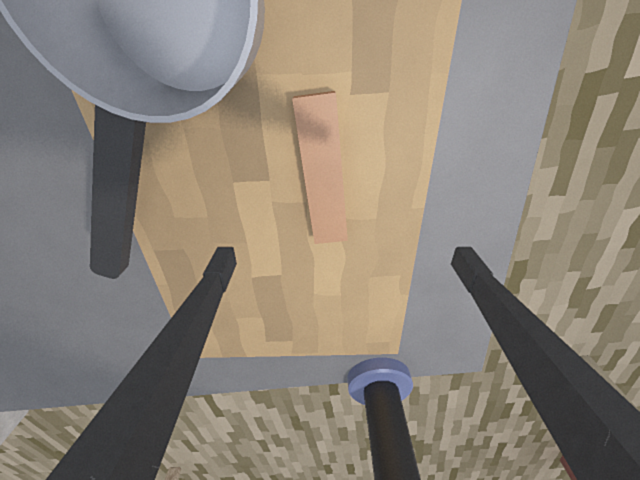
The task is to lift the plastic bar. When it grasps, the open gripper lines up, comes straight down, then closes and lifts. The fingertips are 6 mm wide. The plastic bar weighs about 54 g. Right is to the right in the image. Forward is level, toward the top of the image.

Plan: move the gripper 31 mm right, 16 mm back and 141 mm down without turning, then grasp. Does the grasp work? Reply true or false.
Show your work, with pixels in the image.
Open fingertips: (316, 175) and (419, 175)
Their height above the table: 9 mm
Way in: a finger hits the plastic bar at (315, 173).
Answer: false

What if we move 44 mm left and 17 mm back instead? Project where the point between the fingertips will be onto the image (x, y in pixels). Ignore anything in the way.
(242, 287)

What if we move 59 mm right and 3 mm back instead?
(486, 260)

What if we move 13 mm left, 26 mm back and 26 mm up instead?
(310, 350)

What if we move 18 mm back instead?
(342, 289)

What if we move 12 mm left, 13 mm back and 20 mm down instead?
(316, 254)

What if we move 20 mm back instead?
(342, 291)

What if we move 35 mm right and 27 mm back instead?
(418, 304)
